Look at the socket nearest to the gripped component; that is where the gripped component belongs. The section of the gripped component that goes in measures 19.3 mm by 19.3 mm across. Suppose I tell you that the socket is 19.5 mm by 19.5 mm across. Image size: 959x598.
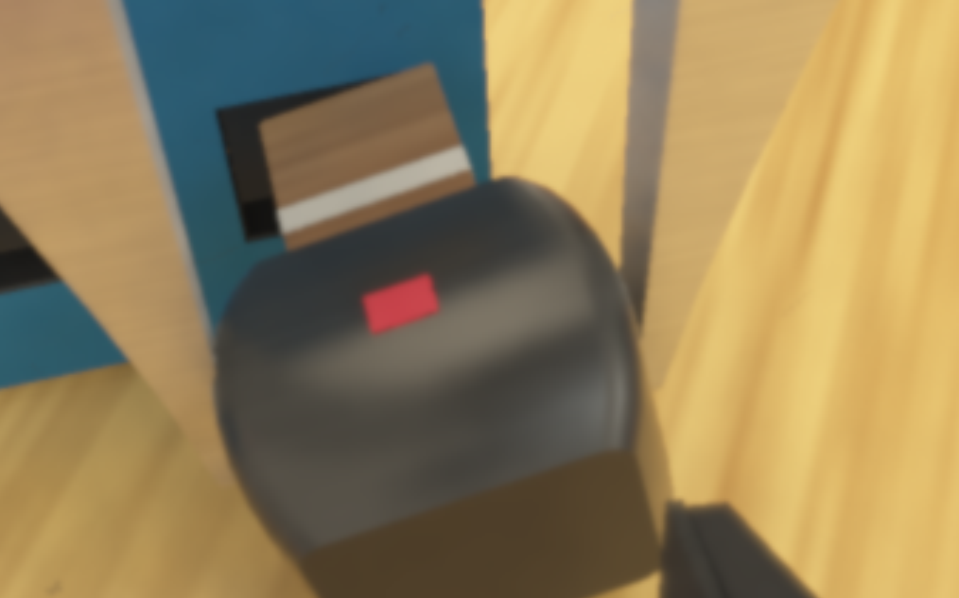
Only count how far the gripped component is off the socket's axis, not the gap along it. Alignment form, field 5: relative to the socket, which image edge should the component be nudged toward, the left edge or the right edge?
Left edge
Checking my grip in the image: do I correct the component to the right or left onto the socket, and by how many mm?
Left, 5.3 mm
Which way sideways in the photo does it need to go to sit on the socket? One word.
left
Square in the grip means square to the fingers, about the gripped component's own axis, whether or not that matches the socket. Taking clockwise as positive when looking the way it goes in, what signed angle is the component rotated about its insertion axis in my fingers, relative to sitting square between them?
-11°
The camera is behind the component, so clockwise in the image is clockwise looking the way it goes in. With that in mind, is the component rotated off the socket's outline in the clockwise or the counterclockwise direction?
It's rotated off in the counterclockwise direction.
